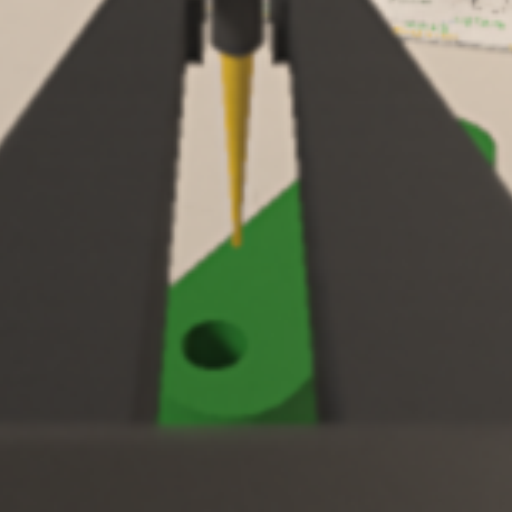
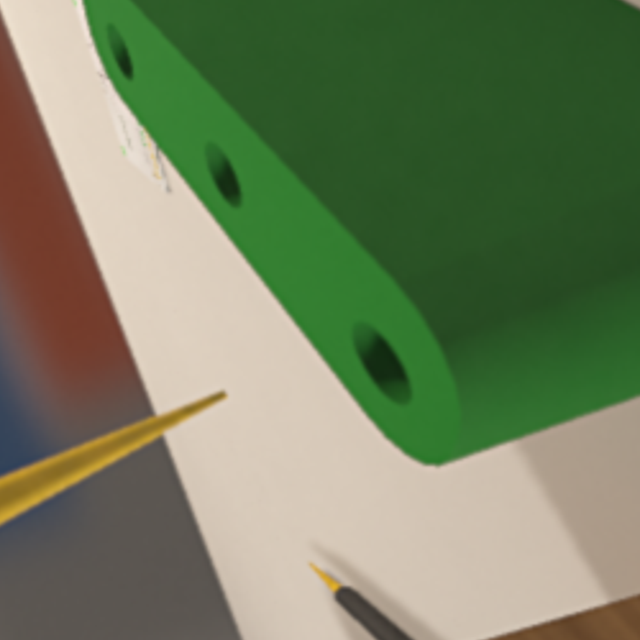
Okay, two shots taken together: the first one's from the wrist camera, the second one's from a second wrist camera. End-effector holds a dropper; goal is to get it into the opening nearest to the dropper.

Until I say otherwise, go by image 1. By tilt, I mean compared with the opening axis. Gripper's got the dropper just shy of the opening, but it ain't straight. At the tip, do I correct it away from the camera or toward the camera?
Toward

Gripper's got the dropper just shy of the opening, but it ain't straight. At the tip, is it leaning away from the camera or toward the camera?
Away

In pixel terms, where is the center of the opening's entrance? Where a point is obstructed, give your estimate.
(214,344)

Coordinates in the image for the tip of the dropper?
(236,244)

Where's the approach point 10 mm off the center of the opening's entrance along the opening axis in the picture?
(213,281)

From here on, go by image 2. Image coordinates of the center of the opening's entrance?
(380,363)

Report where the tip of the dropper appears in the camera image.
(224,393)

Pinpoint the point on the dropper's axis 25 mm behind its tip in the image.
(24,488)

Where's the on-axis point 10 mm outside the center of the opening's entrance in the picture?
(287,399)

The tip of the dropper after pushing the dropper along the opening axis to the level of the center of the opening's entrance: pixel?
(371,336)

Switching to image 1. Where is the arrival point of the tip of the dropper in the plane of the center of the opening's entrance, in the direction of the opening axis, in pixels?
(236,344)

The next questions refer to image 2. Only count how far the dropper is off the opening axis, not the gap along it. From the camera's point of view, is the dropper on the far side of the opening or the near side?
The near side

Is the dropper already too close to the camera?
Yes

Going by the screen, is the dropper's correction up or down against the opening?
The correction is down on the screen.
